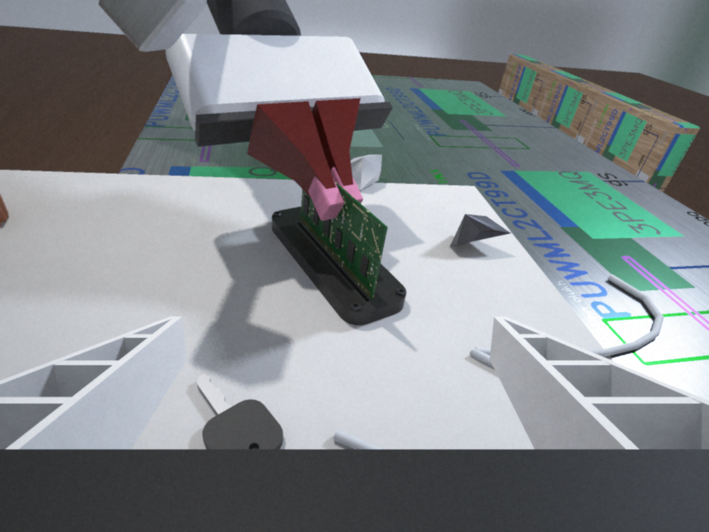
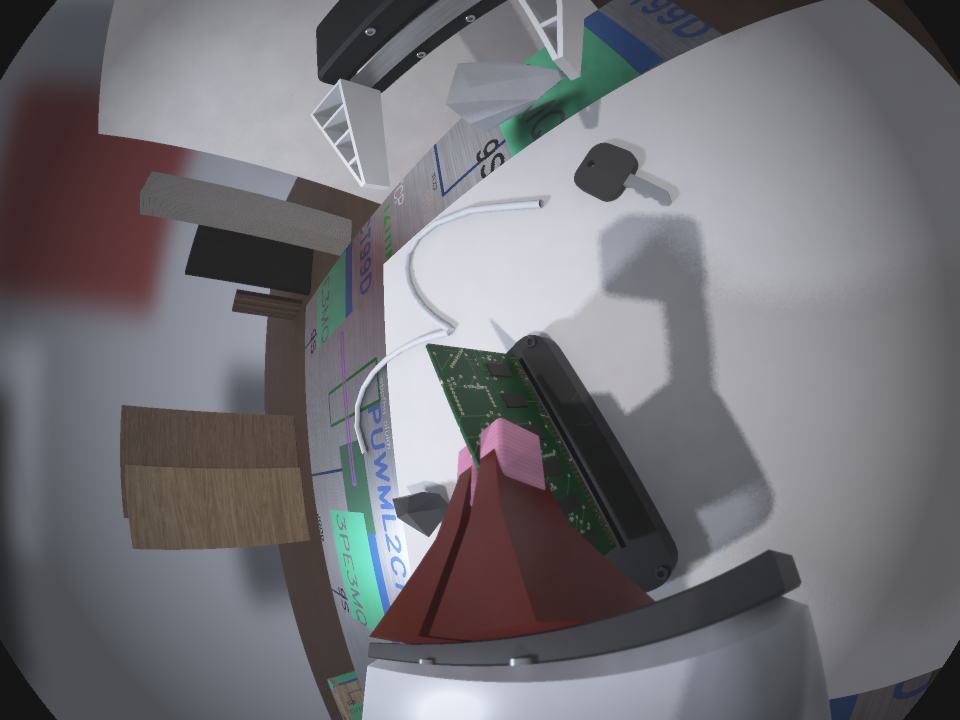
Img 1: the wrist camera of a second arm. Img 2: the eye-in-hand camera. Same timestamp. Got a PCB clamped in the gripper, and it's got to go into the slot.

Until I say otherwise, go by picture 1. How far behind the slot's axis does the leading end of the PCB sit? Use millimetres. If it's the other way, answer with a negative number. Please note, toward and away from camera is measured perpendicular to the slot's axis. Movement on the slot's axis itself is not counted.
-1.5
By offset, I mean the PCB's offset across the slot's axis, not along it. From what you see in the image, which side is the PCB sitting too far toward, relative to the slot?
The right
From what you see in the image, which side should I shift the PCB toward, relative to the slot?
The left
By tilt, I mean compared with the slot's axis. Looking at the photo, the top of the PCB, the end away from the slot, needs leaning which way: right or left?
left
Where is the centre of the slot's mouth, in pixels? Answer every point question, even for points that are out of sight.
(329, 257)
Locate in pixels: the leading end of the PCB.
(332, 255)
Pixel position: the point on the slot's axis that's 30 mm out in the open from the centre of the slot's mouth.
(332, 214)
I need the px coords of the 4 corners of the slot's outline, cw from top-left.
(297, 224), (300, 223), (368, 299), (365, 300)
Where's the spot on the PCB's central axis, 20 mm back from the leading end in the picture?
(336, 226)
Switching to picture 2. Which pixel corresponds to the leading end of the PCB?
(562, 444)
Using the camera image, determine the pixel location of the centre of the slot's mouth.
(570, 447)
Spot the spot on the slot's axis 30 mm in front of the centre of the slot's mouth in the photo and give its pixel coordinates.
(522, 457)
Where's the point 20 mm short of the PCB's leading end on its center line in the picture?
(529, 451)
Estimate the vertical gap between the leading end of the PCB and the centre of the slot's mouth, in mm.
3.1
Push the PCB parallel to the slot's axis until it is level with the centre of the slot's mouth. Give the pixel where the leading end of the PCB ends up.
(566, 443)
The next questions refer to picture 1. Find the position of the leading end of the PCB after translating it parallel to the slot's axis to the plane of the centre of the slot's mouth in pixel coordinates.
(332, 259)
